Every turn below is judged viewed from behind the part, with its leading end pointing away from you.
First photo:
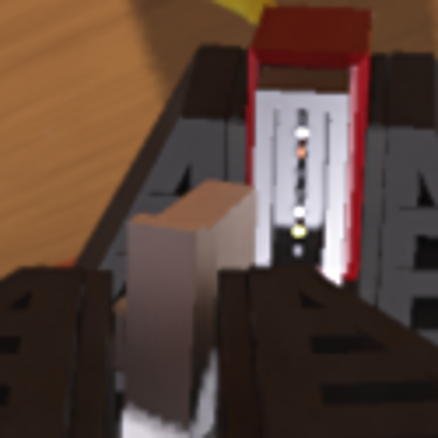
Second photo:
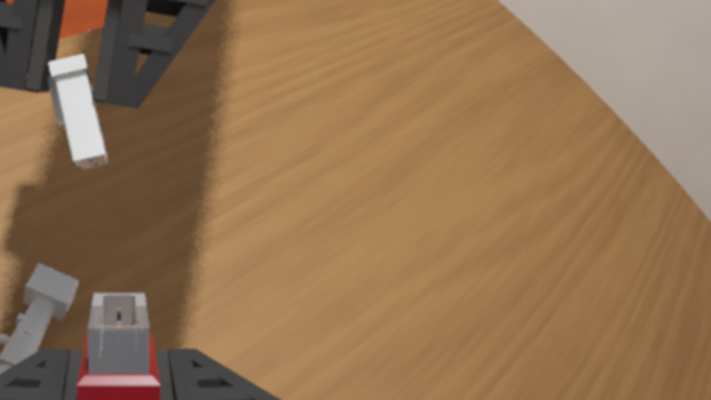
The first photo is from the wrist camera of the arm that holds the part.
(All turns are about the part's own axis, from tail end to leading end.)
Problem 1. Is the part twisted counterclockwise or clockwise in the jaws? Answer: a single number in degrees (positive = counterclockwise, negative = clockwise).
-2.1
